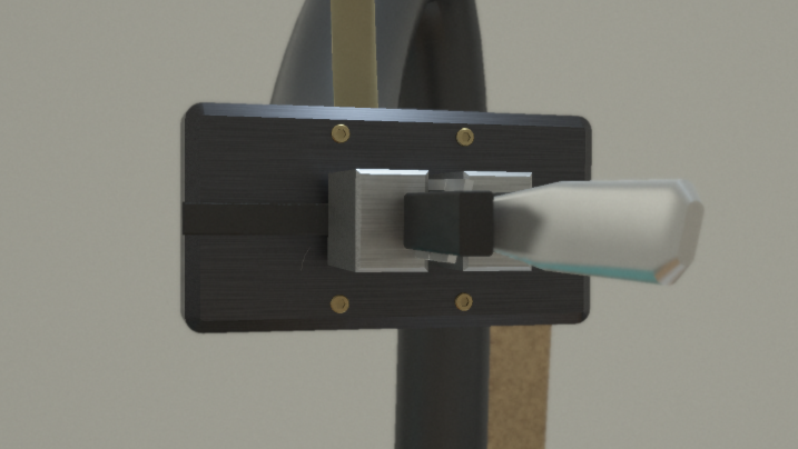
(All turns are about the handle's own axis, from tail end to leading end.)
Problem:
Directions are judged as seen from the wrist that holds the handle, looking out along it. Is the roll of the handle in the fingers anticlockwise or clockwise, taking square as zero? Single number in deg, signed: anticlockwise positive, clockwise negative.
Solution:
13
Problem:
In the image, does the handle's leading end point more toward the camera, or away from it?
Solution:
Toward
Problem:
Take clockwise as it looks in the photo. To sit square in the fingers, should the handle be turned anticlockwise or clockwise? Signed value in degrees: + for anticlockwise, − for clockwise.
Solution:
13
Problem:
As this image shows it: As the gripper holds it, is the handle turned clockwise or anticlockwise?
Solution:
Clockwise
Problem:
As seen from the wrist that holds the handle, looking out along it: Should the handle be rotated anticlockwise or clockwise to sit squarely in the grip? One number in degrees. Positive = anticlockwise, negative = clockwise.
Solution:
-13
